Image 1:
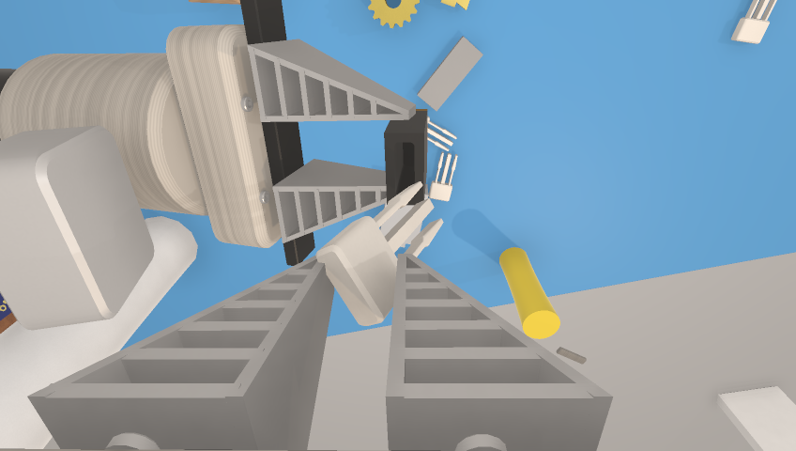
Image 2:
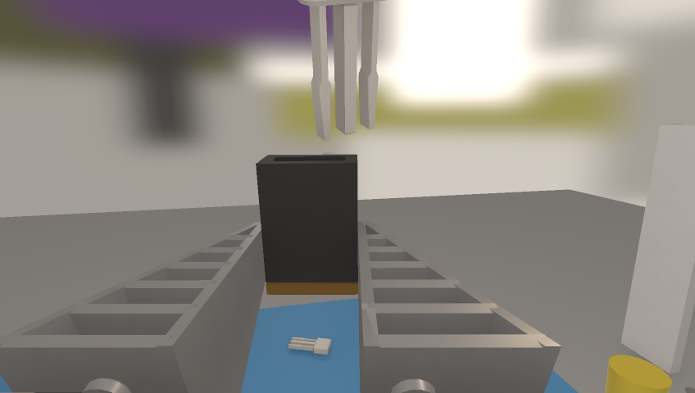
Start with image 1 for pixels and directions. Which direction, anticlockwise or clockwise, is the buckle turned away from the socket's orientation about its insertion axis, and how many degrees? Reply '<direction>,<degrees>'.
anticlockwise,32
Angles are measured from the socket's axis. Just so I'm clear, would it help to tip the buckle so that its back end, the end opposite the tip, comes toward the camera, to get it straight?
Yes
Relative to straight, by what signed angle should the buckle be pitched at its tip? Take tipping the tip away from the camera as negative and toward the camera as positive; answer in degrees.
-4°
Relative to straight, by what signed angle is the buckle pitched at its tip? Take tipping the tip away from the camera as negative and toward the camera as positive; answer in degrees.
+4°
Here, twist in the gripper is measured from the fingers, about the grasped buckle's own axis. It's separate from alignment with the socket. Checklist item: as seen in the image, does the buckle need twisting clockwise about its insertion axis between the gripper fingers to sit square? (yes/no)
Yes
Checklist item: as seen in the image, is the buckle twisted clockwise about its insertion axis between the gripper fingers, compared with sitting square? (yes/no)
No
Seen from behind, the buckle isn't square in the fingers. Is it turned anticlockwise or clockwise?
anticlockwise
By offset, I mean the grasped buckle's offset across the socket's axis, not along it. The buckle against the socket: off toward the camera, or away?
away
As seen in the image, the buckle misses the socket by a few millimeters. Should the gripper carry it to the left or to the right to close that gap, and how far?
To the left, 8 mm
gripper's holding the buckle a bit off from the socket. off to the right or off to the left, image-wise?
to the right
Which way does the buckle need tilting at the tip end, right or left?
Left
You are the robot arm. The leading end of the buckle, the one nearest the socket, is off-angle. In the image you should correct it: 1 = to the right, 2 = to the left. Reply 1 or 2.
2
